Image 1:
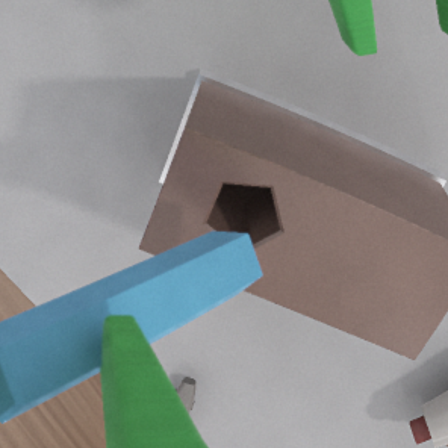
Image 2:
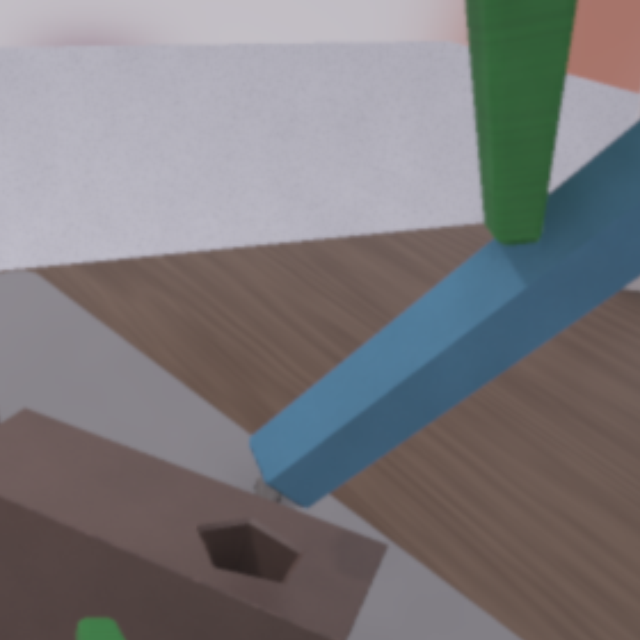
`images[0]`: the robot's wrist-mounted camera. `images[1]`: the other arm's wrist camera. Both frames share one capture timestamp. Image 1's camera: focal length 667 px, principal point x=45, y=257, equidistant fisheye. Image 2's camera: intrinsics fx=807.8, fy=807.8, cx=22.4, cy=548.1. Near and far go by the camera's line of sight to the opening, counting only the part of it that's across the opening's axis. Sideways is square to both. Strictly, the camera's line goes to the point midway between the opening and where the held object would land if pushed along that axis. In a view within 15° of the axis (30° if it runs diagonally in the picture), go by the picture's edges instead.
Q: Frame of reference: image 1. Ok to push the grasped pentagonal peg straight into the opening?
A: No. Swing the grasped pentagonal peg's back end 31° right and 5° away from the camera, pivoting on its leading end. Roll it 14° clockwise, as seen from its back end. Shift the grasped pentagonal peg 1.3 mm right and 5.0 mm towards the camera. Then slide it straight in.
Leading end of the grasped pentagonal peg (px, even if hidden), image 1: x=235, y=259
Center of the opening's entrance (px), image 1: x=244, y=216
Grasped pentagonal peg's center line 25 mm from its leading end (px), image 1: x=172, y=291
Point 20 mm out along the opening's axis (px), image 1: x=241, y=251
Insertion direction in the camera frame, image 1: [0.30, -0.47, 0.83]
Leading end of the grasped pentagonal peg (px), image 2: x=277, y=472
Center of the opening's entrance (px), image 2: x=249, y=547
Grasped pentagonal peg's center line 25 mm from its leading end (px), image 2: x=388, y=389
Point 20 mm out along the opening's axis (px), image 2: x=279, y=461
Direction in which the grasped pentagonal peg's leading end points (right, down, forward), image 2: [-0.57, 0.52, 0.64]
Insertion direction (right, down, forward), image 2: [-0.10, 0.80, 0.59]
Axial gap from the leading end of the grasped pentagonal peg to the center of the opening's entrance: 15.0 mm
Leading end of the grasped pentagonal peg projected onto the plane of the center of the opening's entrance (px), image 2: x=256, y=535
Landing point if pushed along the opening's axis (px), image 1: x=237, y=233

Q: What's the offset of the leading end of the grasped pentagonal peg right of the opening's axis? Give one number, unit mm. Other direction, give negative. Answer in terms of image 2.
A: 0.5
